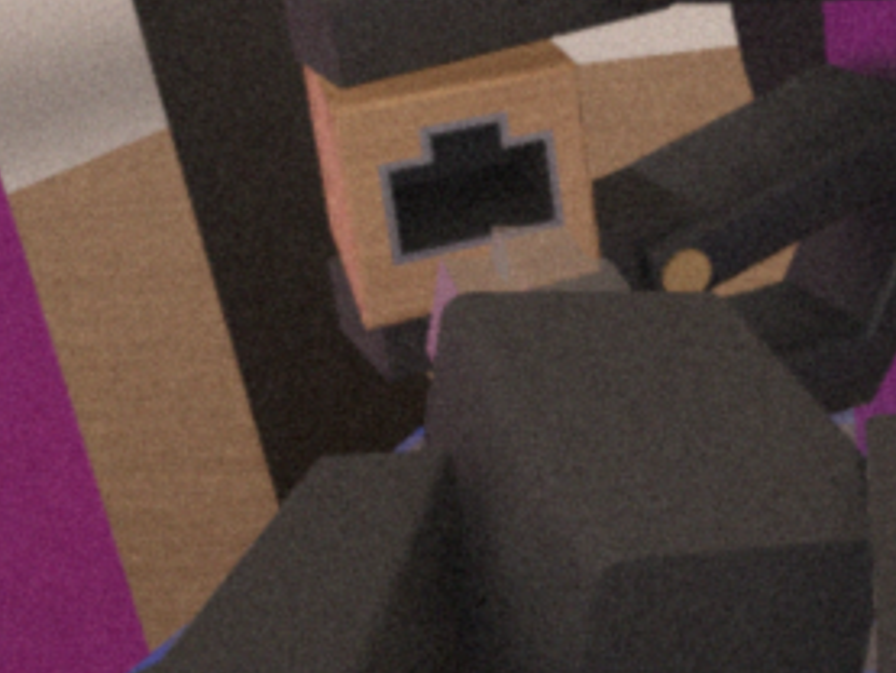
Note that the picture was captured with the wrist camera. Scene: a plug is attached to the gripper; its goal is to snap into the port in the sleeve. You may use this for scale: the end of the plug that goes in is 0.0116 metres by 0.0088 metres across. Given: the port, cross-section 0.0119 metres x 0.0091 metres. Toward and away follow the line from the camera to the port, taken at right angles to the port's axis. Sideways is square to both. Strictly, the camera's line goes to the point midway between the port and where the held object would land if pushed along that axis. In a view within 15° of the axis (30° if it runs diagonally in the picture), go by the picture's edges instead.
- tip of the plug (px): (518,301)
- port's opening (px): (474,196)
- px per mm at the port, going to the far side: 12.0
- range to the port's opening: 12.3 cm
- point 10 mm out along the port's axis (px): (502,242)
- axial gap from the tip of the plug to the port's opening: 14.2 mm
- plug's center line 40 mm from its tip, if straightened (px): (714,632)
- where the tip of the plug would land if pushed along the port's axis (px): (476,230)
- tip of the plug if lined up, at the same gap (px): (515,263)

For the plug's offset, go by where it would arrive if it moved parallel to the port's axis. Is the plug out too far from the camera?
Yes

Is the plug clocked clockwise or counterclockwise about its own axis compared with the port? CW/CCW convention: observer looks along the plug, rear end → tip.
clockwise

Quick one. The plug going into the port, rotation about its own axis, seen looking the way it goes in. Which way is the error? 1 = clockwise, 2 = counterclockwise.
1
